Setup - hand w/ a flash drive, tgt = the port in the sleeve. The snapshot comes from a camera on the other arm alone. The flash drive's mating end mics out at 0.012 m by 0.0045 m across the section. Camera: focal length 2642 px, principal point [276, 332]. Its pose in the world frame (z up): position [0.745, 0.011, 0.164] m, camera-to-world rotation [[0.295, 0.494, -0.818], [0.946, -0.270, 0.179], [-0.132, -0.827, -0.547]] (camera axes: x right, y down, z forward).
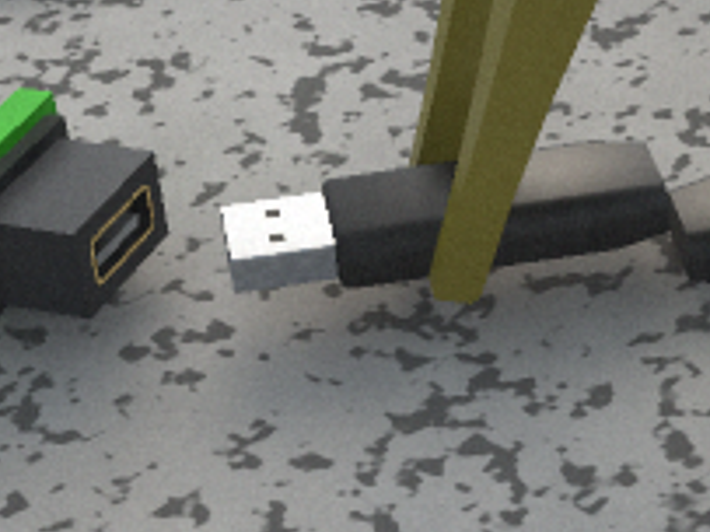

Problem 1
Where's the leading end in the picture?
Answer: [226, 250]
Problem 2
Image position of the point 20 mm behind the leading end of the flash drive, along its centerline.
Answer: [401, 224]
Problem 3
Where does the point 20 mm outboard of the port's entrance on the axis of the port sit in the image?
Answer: [277, 257]
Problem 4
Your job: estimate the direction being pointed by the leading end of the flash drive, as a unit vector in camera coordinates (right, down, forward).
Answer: [-0.99, 0.15, -0.04]
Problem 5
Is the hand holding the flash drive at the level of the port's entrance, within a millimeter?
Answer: No
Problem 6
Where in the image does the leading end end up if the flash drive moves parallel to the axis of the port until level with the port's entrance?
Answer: [122, 234]
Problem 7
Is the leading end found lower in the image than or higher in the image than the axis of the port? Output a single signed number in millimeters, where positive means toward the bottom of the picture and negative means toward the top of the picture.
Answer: 0.0
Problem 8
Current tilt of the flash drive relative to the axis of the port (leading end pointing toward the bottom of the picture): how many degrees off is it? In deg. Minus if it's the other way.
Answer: 17
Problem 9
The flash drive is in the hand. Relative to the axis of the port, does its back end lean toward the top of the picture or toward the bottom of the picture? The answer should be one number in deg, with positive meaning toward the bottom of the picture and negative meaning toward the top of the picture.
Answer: -17
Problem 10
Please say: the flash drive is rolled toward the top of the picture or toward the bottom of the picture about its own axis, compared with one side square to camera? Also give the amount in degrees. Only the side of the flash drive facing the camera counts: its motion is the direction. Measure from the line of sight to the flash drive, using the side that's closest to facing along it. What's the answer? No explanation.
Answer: 32 degrees down
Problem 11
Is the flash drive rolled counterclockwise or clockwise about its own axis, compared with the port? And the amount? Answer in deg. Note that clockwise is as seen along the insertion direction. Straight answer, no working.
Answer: 0 degrees
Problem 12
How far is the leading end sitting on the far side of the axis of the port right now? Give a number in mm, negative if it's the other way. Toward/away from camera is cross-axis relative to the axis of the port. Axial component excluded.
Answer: 0.0
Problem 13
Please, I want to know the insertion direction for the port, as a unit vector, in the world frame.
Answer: [-0.69, -0.72, 0.00]
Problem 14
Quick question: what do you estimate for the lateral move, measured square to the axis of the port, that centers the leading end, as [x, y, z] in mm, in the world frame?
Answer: [0.0, 0.0, 0.0]
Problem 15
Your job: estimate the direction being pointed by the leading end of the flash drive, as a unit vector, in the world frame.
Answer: [-0.19, -0.98, 0.03]
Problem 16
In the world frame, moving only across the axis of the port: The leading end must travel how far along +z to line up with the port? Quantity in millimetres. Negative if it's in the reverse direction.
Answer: 0.0
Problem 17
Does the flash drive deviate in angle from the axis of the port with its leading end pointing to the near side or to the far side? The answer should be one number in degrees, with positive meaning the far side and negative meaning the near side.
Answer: -29
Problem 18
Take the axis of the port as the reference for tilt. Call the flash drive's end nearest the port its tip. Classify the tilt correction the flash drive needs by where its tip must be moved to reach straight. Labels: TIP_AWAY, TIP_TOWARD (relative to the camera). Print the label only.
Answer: TIP_AWAY
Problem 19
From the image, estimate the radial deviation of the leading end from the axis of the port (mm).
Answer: 0.0
